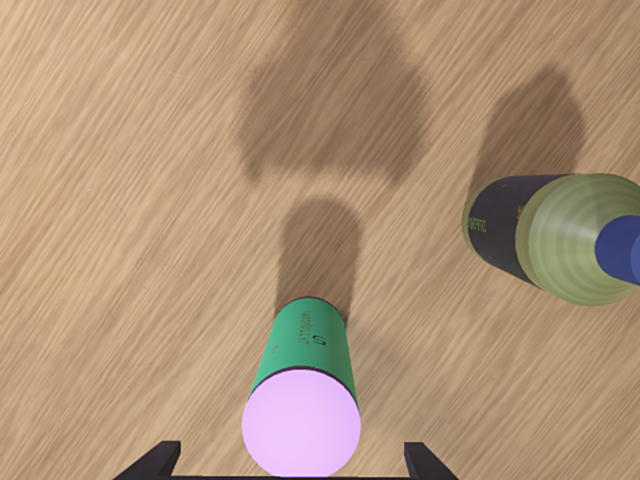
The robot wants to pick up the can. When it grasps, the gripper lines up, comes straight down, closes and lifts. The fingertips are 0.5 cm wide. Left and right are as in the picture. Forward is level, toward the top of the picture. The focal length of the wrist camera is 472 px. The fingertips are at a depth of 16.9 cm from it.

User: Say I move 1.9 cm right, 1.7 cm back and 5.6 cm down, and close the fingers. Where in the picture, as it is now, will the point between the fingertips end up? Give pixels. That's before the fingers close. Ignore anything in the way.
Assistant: [339, 416]

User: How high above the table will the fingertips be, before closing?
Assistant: 11.9 cm

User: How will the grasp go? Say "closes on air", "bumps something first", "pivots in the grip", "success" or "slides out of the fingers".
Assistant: bumps something first
